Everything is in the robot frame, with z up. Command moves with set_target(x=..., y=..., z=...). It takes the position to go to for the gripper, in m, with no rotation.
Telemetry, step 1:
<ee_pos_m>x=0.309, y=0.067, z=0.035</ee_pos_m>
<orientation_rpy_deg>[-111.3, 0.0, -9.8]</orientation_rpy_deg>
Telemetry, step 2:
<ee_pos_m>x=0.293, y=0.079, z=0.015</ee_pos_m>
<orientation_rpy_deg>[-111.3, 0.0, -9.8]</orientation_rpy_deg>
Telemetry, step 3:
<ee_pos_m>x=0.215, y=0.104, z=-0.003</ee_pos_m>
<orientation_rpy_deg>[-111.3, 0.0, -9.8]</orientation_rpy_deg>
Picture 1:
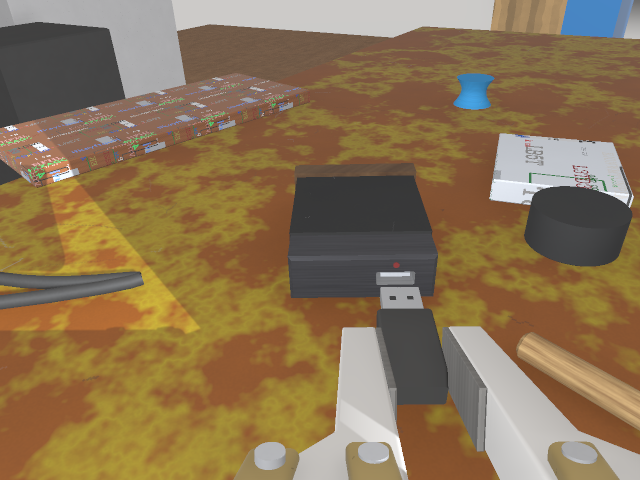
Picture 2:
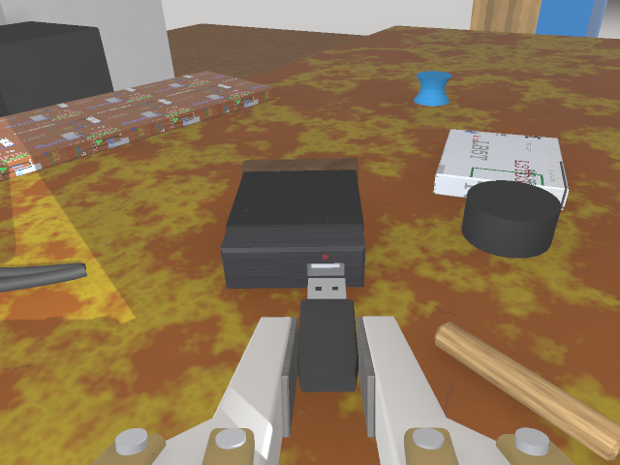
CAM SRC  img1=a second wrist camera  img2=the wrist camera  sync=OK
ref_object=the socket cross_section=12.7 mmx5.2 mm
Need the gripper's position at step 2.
x=0.293, y=0.079, z=0.015

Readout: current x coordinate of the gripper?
0.215 m
